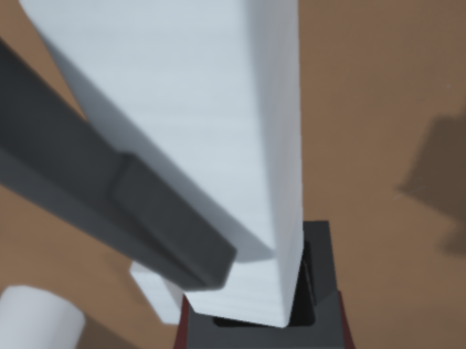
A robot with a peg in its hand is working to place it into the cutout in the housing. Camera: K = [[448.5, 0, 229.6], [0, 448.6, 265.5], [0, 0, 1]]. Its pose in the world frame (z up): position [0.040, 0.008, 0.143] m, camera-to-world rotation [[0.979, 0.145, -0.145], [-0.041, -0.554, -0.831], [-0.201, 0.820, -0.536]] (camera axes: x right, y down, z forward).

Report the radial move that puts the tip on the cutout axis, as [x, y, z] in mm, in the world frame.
[2.7, 0.0, -0.4]
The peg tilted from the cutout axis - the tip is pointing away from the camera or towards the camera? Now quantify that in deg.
2 degrees away
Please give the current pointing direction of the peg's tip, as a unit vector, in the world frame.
[0.09, -0.99, -0.10]
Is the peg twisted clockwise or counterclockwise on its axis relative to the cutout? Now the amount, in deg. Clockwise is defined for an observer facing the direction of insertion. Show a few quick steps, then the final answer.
Across its tip, its midline runs from [204, 269] to [296, 283]
Matched to the cutout, that would run from [203, 279] to [296, 273]
So it's rolled about 14° clockwise
So: 14 degrees clockwise
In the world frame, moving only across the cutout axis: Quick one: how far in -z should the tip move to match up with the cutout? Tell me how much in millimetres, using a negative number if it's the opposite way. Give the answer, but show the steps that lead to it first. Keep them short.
Move right ≈ 2.7 mm, along [0.98, 0.01, -0.17]
Move away from the camera ≈ 0.0 mm, along [-0.17, 0.05, -0.98]
z: 2.7 × -0.17 + 0.0 × -0.98 = -0.5 mm
So: 0.5
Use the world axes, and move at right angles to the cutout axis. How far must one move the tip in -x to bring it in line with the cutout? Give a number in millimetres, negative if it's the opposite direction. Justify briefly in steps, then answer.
Move right ≈ 2.7 mm, along [0.98, 0.01, -0.17]
Move away from the camera ≈ 0.0 mm, along [-0.17, 0.05, -0.98]
x: 2.7 × 0.98 + 0.0 × -0.17 = 2.6 mm
So: -2.6
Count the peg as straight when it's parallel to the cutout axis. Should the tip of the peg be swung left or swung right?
It should be swung left.
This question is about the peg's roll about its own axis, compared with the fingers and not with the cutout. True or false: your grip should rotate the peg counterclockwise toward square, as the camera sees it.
False
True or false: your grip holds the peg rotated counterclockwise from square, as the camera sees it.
True
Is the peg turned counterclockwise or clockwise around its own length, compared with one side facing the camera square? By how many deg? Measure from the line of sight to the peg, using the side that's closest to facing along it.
25 degrees clockwise
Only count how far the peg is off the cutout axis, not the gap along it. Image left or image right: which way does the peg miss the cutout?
Image left
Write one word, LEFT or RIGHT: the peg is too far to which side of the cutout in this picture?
LEFT
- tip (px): [249, 276]
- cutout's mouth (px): [262, 280]
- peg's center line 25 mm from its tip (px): [229, 199]
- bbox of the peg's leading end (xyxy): [192, 231, 304, 328]
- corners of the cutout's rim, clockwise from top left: [215, 240], [308, 238], [317, 325], [212, 326]
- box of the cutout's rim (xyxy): [212, 238, 317, 326]
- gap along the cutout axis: 1.4 mm
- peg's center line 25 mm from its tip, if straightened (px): [246, 194]
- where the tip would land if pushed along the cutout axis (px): [249, 279]
